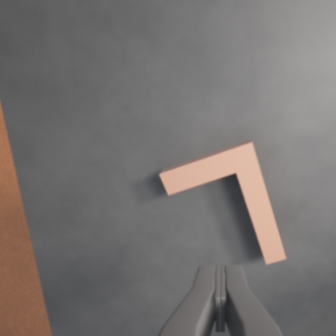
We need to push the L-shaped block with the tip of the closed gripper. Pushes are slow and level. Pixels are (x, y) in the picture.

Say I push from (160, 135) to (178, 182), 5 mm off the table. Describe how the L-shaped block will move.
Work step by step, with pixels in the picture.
In the picture, it goes mostly down.
The center of mass is at (238, 193).
The push's line passes left of the center of mass.
Pushing down, left of the center of mass, turns it counterclockwise.
Answer: It slides, and turns counterclockwise by about 15° (seen from above).
